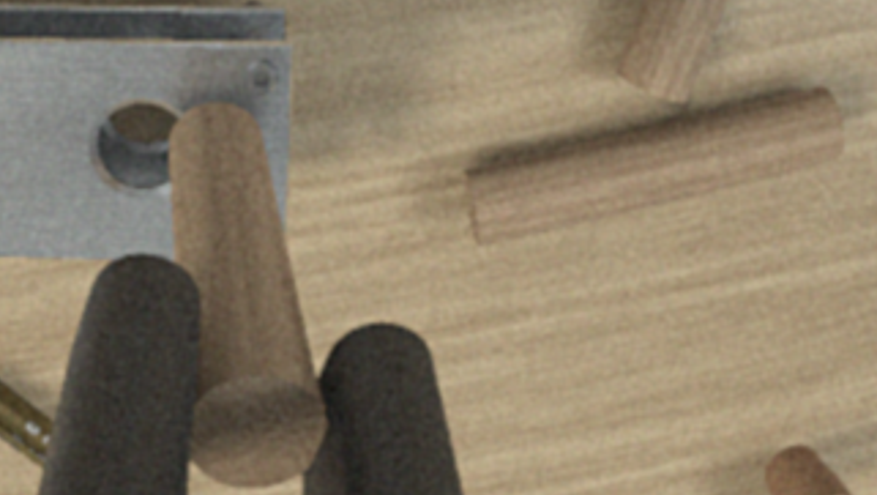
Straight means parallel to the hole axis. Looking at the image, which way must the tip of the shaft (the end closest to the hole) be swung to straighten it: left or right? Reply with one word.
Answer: right
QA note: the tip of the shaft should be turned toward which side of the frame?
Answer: Right
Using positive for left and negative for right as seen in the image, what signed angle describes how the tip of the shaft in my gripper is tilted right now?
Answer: 3°
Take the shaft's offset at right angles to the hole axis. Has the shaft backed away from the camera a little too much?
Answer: No
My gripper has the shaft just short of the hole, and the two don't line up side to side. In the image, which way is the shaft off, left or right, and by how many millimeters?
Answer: Right, 13 mm
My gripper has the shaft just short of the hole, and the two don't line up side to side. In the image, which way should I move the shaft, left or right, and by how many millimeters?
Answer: Left, 13 mm
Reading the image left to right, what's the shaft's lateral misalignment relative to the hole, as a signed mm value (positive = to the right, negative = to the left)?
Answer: +13 mm
